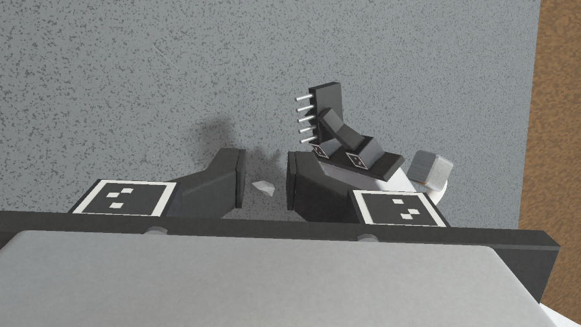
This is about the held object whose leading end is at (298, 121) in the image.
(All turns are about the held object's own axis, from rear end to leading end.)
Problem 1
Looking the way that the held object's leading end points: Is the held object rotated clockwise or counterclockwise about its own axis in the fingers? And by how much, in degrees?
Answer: 7° counterclockwise
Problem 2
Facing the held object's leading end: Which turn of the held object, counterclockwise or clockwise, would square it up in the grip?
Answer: Counterclockwise
